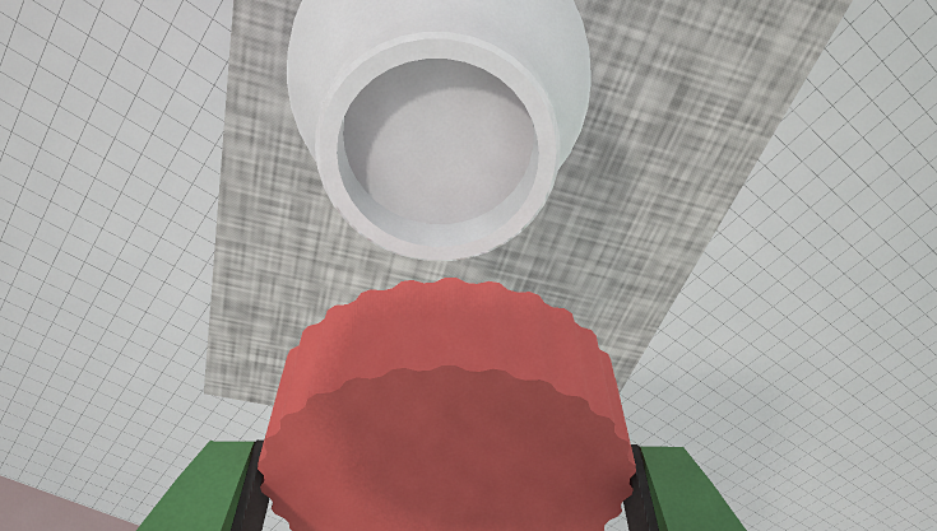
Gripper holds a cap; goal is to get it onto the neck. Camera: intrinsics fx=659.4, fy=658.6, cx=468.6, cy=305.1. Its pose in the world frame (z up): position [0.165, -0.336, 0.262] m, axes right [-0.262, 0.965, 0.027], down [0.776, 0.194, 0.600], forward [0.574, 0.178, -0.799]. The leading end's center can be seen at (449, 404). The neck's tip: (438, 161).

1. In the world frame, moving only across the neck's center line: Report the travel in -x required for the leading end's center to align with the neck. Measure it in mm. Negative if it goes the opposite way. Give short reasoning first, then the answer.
Move right ≈ -2.5 mm, along [-0.23, 0.97, 0.00]
Move away from the camera ≈ -25.9 mm, along [0.97, 0.23, 0.00]
x: -2.5 × -0.23 + -25.9 × 0.97 = -24.5 mm
=> 24.5
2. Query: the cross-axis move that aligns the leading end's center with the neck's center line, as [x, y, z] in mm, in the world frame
[-24.6, -8.5, 0.0]
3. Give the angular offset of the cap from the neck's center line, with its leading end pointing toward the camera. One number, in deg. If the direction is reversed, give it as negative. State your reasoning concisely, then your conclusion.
If it were straight, the cap would be seen about 45° from end-on
It's seen about 51° from end-on
Its back end leans 51 - 45 = 6° away from the camera, so its leading end points toward the camera
=> 6
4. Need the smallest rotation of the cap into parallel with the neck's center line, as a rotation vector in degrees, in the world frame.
[0, -6, 0]
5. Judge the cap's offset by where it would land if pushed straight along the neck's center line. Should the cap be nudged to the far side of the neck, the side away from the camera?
No
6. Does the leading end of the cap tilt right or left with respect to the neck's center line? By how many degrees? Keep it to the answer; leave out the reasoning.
Right, 1°
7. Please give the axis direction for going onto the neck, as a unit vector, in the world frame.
[0.00, 0.00, -1.00]
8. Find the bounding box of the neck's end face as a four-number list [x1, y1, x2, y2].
[319, 39, 554, 259]
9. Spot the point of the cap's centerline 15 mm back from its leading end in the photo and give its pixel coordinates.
(448, 474)
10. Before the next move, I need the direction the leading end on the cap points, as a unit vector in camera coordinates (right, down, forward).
[-0.01, -0.67, 0.74]
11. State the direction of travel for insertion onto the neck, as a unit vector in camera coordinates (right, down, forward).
[-0.03, -0.60, 0.80]
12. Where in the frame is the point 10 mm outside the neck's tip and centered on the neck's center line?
(438, 181)
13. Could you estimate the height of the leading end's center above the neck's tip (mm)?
47.8 mm
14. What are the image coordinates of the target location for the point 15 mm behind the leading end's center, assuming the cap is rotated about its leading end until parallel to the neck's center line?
(449, 469)
